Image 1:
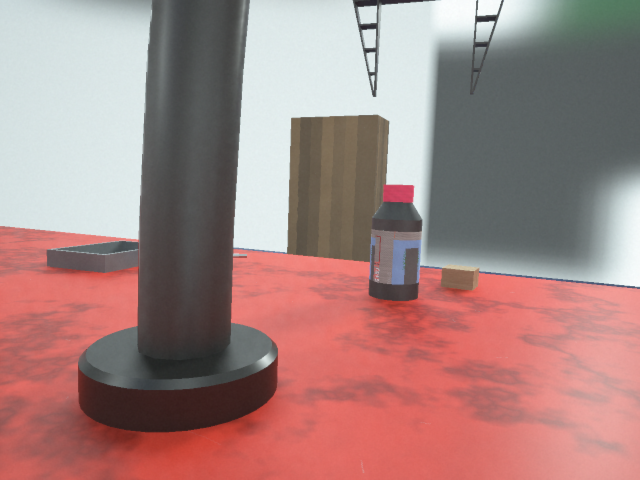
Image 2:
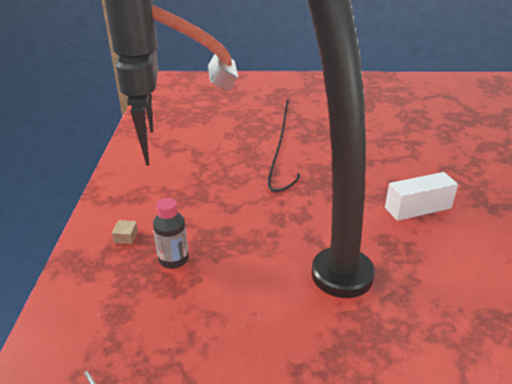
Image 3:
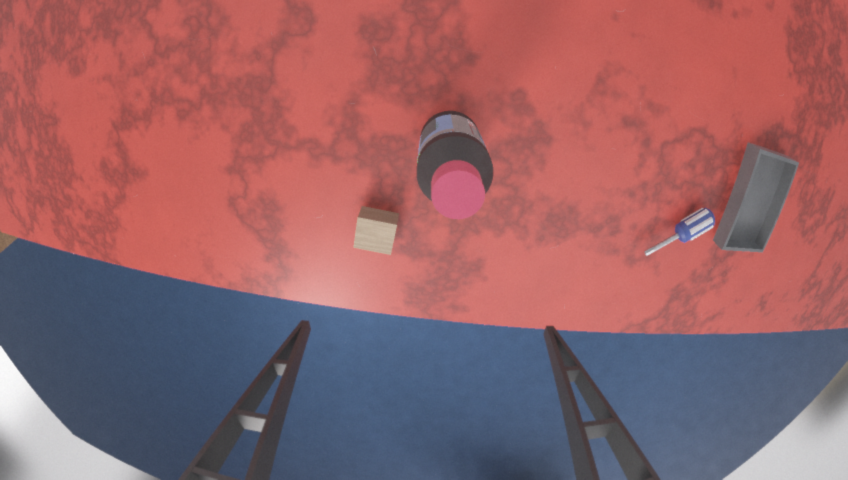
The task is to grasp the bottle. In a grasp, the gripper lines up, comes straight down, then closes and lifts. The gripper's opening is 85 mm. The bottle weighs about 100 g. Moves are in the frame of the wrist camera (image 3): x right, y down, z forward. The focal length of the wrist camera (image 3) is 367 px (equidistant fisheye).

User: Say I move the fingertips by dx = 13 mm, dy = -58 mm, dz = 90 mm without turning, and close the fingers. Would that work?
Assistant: No.

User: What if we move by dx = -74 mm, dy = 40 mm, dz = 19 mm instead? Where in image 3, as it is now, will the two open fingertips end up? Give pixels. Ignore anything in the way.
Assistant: [189, 383] and [352, 408]

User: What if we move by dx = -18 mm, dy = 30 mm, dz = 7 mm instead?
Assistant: [278, 388] and [489, 400]

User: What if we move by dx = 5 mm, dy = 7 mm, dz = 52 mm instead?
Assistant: [350, 315] and [520, 319]

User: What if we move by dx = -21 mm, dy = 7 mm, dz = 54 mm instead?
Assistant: [302, 312] and [469, 318]

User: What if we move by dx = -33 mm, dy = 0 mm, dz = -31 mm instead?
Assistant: [186, 338] and [463, 361]

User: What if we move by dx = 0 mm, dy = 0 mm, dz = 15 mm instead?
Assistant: [320, 316] and [533, 321]

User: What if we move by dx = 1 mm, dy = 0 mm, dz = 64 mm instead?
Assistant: [348, 297] and [508, 301]
